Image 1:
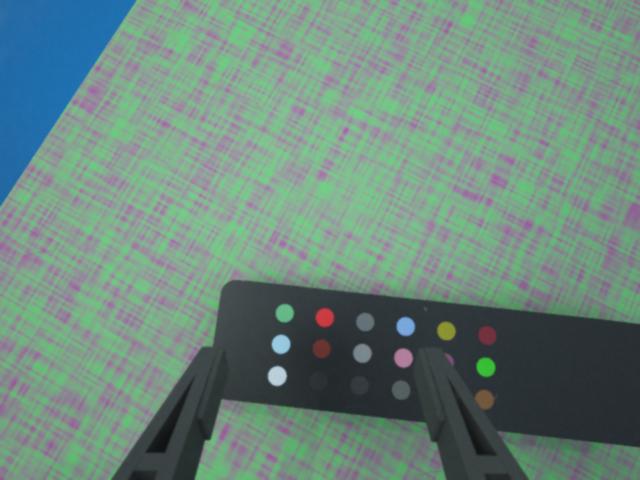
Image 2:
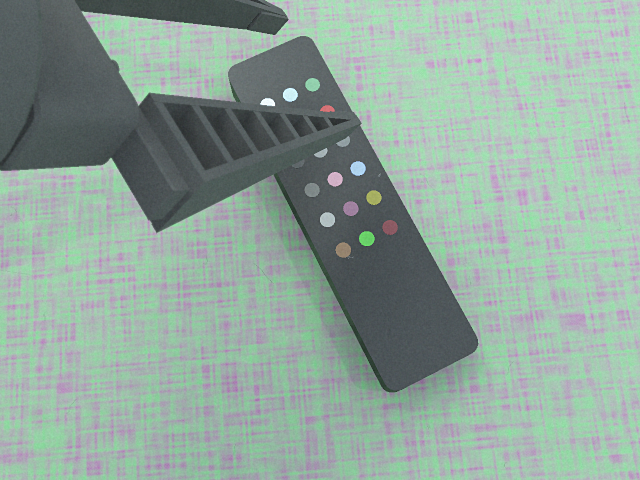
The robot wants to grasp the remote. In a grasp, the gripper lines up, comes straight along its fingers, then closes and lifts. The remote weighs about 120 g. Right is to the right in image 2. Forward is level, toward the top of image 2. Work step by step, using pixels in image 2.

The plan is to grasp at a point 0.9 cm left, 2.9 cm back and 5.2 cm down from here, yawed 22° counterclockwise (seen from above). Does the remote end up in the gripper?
Open fingertips: [252, 151] and [336, 210]
Their height above the table: 1.0 cm
Way in: a finger hits the remote at [323, 229].
Answer: No.
